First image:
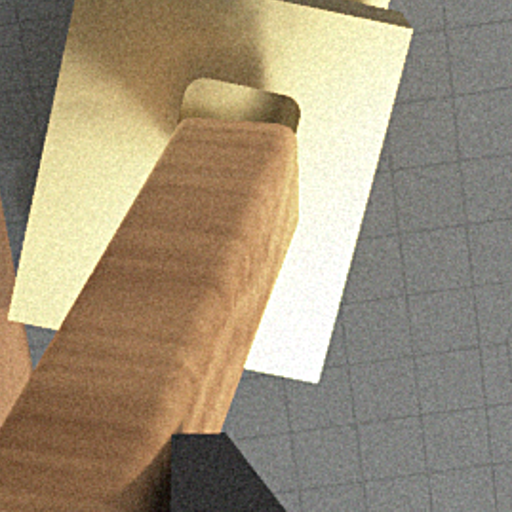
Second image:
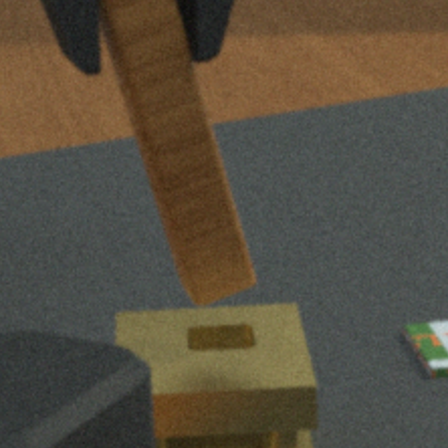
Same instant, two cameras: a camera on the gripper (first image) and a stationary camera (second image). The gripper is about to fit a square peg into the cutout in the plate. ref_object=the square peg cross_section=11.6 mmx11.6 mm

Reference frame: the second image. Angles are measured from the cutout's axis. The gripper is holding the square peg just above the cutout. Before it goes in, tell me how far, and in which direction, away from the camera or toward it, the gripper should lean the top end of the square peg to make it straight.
13 degrees, away from the camera
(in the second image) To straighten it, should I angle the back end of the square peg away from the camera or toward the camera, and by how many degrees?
Away from the camera, 13 degrees
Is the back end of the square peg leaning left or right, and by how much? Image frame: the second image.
Left, 12°
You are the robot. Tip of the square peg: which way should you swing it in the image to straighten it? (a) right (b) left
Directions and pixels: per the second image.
b
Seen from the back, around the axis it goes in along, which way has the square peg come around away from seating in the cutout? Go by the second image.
Counterclockwise
